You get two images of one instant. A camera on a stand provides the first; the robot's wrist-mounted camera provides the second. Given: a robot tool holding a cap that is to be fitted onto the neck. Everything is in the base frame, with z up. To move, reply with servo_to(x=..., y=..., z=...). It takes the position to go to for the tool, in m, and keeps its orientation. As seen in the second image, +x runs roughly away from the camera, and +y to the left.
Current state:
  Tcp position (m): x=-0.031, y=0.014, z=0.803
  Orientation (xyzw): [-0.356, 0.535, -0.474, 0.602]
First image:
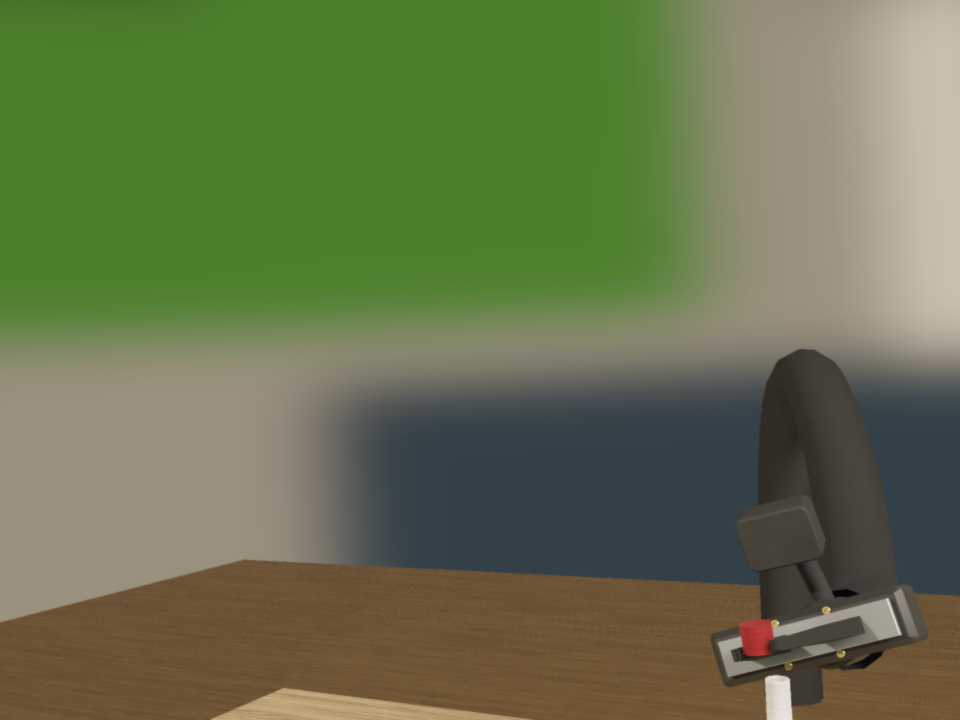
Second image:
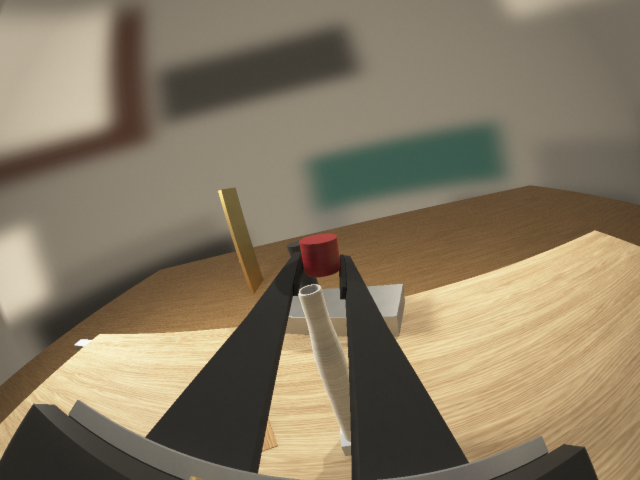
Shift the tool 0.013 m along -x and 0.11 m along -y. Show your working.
Now at x=-0.031, y=0.014, z=0.803
Move by x=-0.013, y=-0.110, z=0.000
x: -0.031 - 0.013 = -0.044
y: 0.014 - 0.110 = -0.096
z: 0.803 + 0.000 = 0.803
Final answer: servo_to(x=-0.044, y=-0.096, z=0.803)
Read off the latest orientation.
[-0.356, 0.535, -0.474, 0.602]
